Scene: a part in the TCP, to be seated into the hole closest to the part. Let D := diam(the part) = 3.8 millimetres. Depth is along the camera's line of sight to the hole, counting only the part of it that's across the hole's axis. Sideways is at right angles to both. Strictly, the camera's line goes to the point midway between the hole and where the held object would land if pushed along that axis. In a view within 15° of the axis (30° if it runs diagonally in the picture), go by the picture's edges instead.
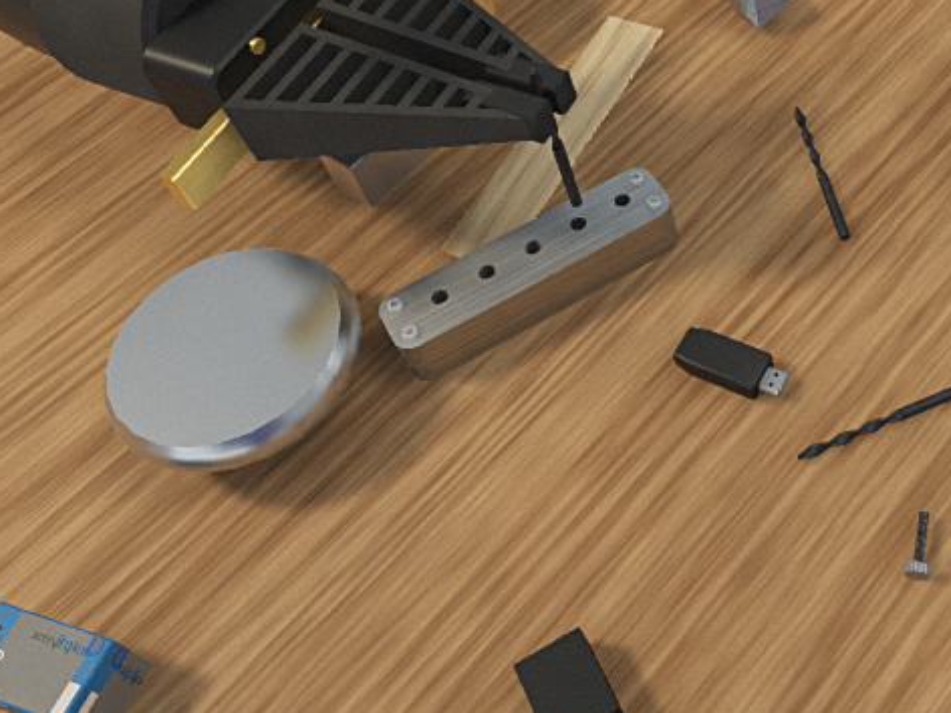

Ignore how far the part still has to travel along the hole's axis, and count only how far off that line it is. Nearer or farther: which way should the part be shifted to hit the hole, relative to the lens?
Nearer
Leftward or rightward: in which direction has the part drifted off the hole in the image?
Rightward
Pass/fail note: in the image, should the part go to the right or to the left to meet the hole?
To the left
